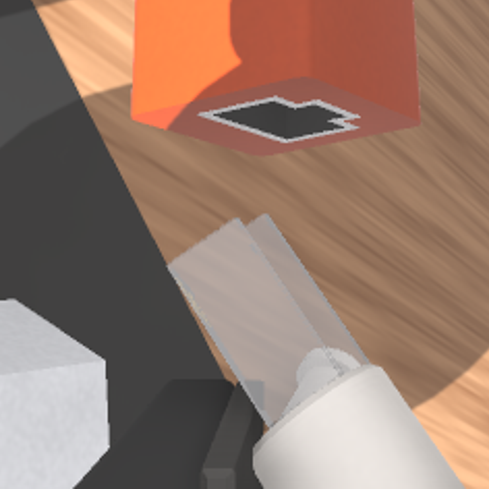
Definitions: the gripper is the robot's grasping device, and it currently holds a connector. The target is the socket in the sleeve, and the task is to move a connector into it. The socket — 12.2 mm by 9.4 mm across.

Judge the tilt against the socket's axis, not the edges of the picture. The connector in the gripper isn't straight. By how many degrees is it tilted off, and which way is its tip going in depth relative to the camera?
11°, tip away from the camera
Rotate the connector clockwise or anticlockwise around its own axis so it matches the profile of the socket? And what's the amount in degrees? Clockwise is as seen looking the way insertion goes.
Anticlockwise, 30°
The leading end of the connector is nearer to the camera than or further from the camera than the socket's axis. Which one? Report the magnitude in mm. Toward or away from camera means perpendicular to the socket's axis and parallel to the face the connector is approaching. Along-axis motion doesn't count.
Nearer, 9 mm
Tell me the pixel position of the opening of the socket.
(280, 121)
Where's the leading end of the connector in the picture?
(213, 257)
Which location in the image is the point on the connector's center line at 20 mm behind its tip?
(351, 468)
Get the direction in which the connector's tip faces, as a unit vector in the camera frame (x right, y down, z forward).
[-0.58, -0.72, 0.38]
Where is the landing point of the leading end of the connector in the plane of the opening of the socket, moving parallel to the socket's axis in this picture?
(215, 94)
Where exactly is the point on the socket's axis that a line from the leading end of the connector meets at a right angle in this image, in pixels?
(282, 271)
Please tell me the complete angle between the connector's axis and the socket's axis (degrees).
34°
